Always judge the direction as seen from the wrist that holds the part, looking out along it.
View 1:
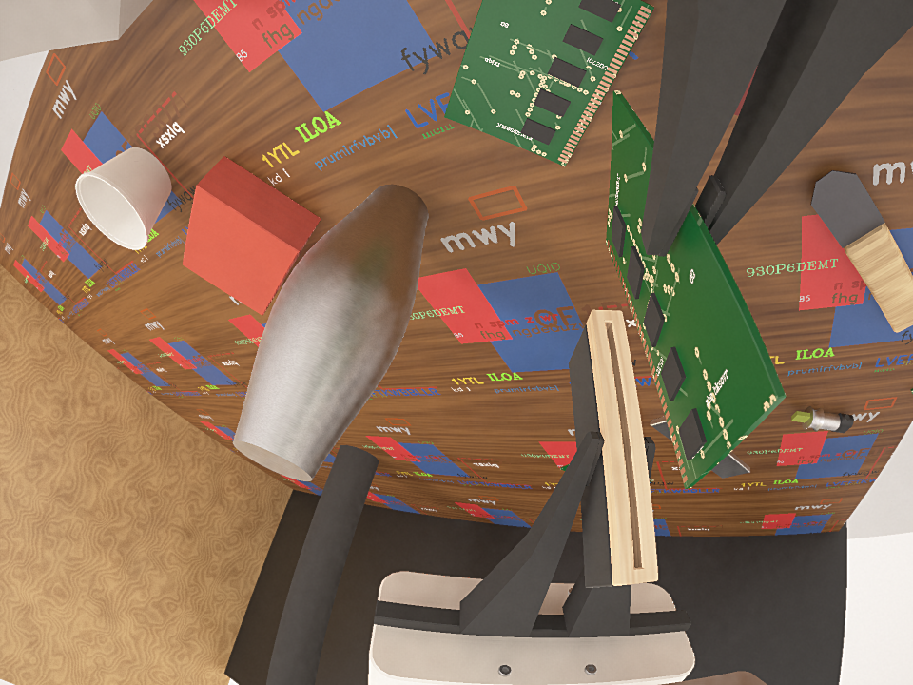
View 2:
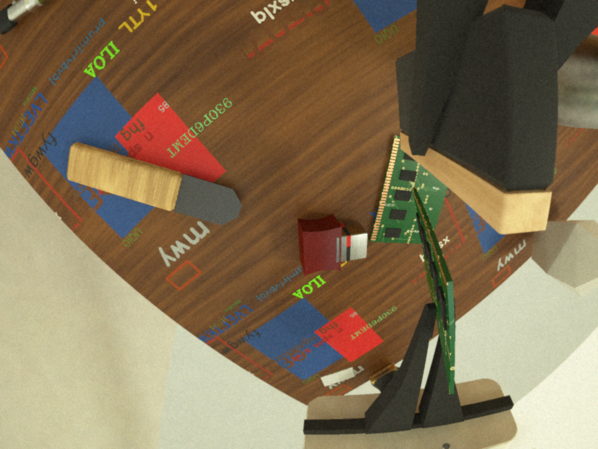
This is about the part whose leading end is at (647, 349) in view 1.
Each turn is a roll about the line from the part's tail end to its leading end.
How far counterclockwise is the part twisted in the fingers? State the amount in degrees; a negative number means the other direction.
6.5

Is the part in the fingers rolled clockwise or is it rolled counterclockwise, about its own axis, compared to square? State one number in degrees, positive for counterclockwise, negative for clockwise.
6.5
